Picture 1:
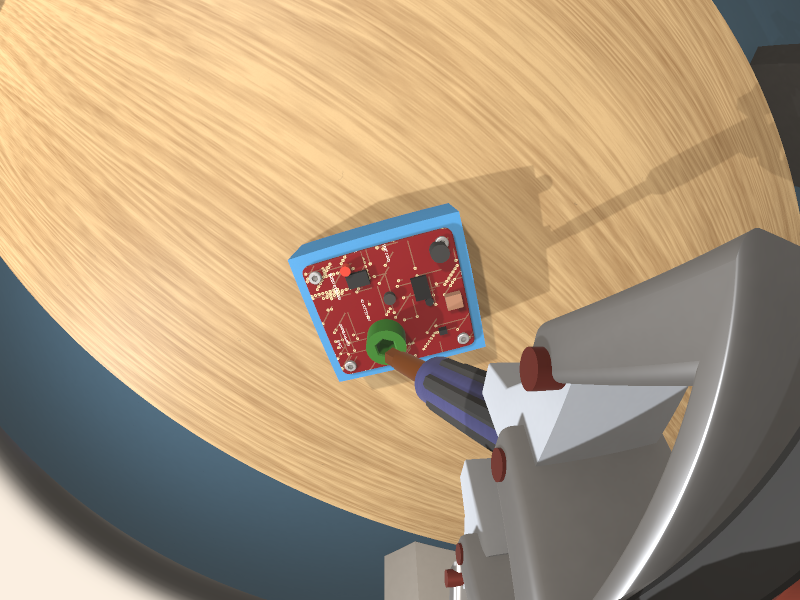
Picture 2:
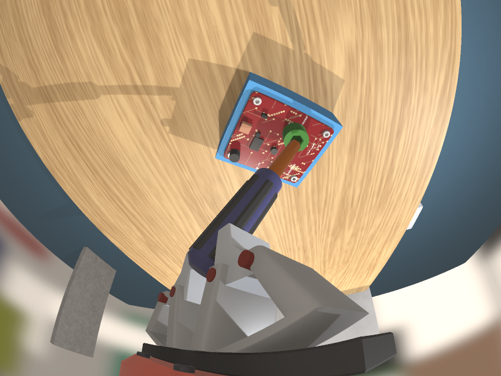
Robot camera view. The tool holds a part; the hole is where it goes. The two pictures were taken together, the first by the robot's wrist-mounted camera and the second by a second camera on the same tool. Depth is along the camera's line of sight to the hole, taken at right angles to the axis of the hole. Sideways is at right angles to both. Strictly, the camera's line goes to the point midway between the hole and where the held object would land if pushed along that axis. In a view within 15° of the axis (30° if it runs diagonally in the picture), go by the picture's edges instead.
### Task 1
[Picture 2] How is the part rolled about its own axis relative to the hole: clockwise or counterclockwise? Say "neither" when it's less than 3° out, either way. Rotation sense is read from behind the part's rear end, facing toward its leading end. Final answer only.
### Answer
clockwise
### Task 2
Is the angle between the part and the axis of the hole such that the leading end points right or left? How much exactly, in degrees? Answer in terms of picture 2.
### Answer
right, 28°
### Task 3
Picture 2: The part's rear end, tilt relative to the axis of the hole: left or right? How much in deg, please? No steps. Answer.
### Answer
left, 28°
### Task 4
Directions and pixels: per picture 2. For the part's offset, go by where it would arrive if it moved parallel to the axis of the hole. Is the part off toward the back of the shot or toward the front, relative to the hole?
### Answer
Toward the front
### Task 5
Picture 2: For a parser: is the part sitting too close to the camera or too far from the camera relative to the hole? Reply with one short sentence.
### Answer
It is too close to the camera.
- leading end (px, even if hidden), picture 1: (392, 356)
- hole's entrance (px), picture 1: (386, 348)
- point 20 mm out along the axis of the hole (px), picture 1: (385, 375)
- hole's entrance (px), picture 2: (296, 141)
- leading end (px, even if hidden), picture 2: (295, 144)
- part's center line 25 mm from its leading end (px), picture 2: (279, 165)
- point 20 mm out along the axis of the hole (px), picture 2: (301, 157)
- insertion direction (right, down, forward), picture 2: [0.02, -0.68, 0.73]
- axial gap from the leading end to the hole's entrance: 7.1 mm
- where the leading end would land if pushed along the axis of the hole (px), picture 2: (293, 139)
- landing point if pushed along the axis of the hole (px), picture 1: (392, 347)
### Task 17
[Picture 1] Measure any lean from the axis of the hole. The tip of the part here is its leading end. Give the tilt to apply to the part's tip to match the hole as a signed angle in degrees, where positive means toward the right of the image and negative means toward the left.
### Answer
+20°
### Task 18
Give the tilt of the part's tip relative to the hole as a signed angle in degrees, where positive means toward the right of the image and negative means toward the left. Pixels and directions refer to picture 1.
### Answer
-20°
